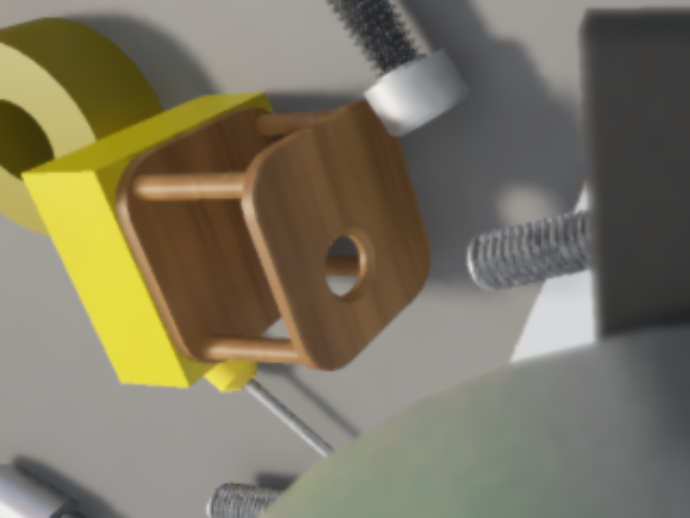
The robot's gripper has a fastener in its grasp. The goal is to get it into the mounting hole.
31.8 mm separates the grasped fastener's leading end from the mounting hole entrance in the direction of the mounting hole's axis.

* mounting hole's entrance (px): (351, 265)
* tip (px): (484, 262)
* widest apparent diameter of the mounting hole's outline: 61 px
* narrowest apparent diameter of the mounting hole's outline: 41 px
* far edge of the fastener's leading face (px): (499, 263)
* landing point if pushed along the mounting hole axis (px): (350, 261)
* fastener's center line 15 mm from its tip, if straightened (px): (552, 263)

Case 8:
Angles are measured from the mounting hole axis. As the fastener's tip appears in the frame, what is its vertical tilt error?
Tip tilted down

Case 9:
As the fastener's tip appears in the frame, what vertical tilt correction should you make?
Tip tilted up
